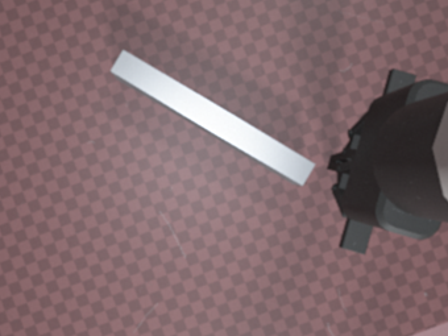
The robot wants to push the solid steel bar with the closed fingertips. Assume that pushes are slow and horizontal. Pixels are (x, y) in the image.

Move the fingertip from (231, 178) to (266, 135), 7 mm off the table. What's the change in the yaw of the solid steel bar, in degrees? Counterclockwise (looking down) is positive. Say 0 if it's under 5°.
22
